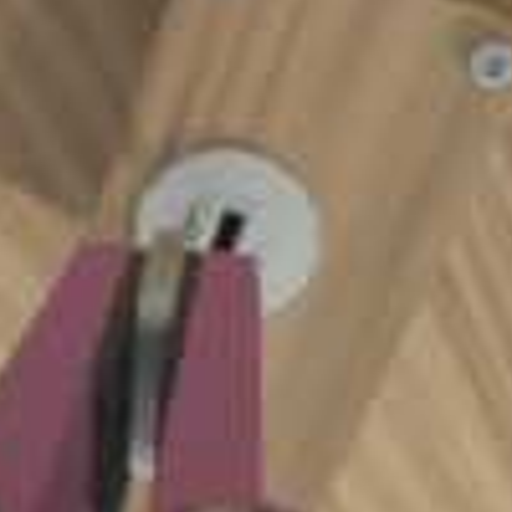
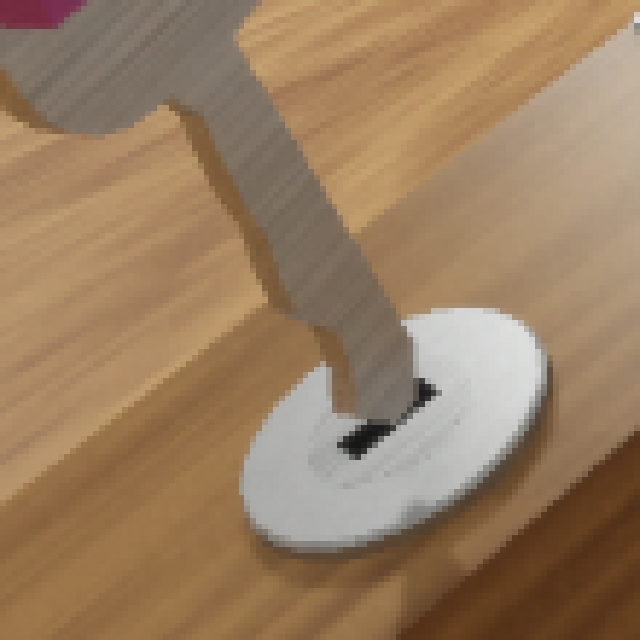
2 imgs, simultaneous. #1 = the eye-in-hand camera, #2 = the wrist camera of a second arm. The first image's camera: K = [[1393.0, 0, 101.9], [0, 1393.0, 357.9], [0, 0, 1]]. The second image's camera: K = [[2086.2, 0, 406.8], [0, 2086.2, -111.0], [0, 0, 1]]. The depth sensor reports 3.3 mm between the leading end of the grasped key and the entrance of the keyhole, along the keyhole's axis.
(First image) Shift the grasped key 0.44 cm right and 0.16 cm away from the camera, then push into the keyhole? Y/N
No. Swing the grasped key's tail end 2° away from the camera, pivoting on its tip. Turn it 17° clockwise, as seen from its tail end. Then make that move, and push it straight in.
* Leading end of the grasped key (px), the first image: [193, 230]
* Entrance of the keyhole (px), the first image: [225, 238]
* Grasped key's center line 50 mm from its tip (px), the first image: [156, 377]
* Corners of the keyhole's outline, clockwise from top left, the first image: [224, 207], [247, 216], [226, 268], [203, 260]
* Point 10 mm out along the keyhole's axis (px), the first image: [222, 264]
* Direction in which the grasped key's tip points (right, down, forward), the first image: [0.13, -0.38, 0.92]
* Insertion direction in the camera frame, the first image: [0.13, -0.42, 0.90]
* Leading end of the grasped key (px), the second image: [392, 410]
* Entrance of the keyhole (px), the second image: [389, 418]
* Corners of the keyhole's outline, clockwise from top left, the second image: [335, 445], [419, 377], [442, 391], [357, 461]
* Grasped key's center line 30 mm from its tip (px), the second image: [190, 78]
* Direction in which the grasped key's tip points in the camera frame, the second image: [0.44, 0.82, 0.37]
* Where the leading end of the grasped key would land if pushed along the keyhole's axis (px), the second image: [412, 445]
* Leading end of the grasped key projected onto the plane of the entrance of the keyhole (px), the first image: [195, 222]
